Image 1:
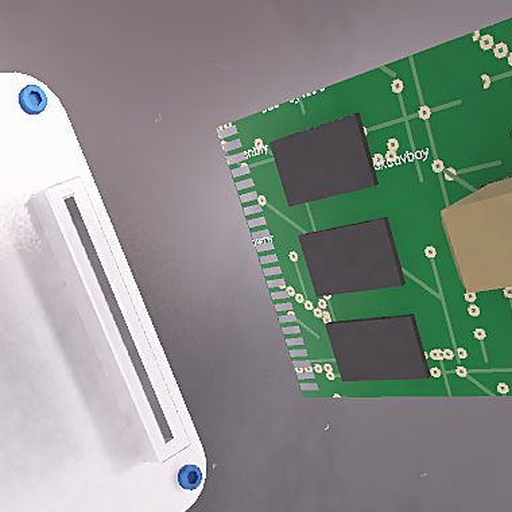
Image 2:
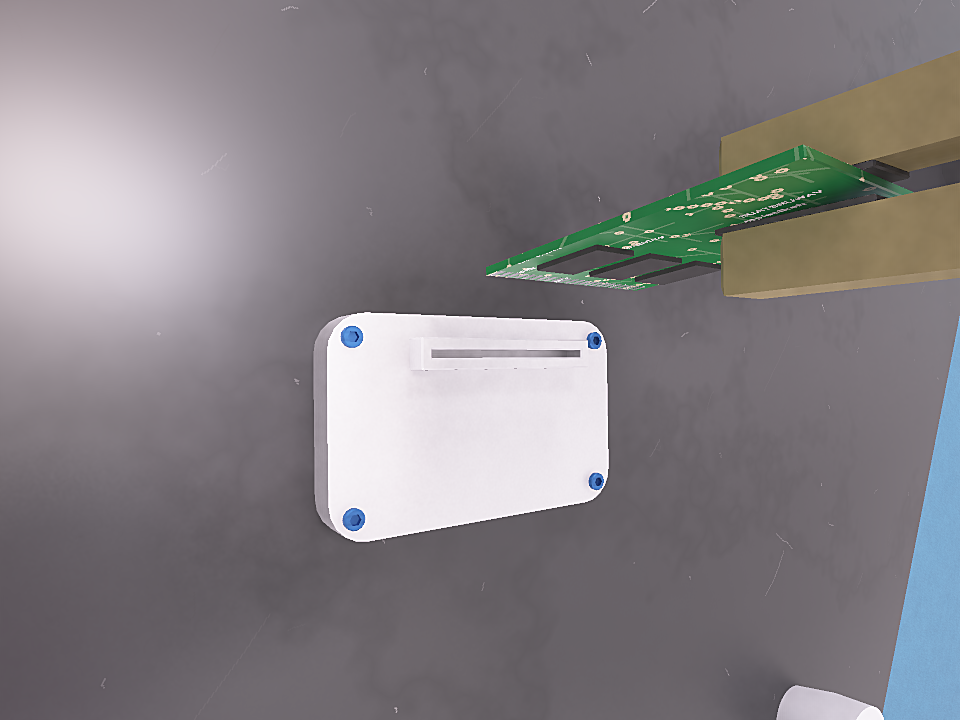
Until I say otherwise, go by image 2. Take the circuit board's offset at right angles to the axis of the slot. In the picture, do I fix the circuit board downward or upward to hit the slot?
Fix it downward in the picture.
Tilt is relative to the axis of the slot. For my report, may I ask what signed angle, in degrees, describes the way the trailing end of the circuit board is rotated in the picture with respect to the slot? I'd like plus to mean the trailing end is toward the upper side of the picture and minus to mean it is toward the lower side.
+5°
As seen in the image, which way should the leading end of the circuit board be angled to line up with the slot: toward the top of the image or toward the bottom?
top
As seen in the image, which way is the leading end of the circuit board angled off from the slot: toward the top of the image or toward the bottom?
bottom
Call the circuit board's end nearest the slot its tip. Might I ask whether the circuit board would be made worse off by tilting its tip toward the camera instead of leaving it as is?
Yes
